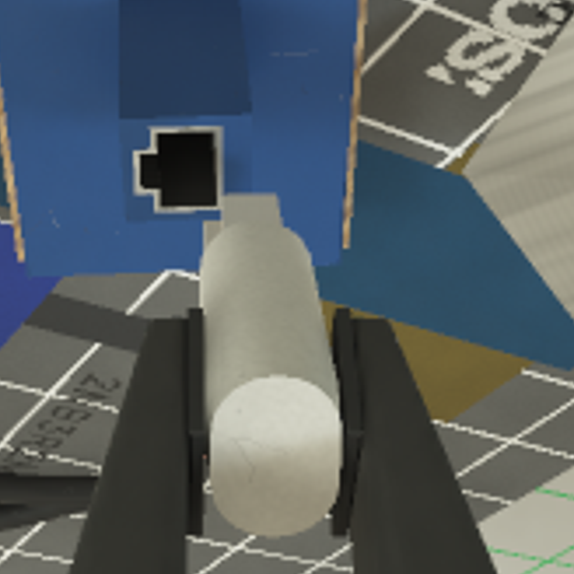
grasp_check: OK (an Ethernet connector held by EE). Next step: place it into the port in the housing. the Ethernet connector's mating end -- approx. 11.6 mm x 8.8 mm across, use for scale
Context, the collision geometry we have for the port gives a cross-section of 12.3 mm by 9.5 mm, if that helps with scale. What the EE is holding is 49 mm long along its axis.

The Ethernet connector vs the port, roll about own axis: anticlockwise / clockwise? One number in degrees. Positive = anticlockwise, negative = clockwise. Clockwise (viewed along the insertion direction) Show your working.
Across its leading end, its midline runs from [212, 238] to [284, 237]
Matched to the port, that would run from [212, 239] to [284, 237]
So it's rolled about 1° clockwise
=> -1
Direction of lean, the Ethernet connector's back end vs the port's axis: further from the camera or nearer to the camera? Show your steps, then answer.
Leading end at [248, 238]
30 mm back along its center line: [263, 355]
If it were straight, that would be at [267, 431]
The difference has a component of 62.9 px nearer to the camera
At about 6.25 px/mm, that's 62.9 / 6.25 = 10.1 mm
Its back end leans asin(10.1 / 30) = 20° that way, so its leading end points further from the camera
=> Nearer
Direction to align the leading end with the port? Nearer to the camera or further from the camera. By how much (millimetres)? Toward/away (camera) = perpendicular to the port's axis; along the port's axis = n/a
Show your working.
Leading end at [248, 238], port at [187, 169]
Gap along the axis ≈ 8.7 mm
Pushed straight in, it lands at [244, 191]
Its miss has a component of 25.6 px further from the camera
Scale that way ≈ 6.01 px/mm
Offset = 25.6 / 6.01 = 4.3 mm
=> Nearer, 4.3 mm
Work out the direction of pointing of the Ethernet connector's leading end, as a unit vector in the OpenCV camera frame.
[-0.01, -0.38, 0.92]
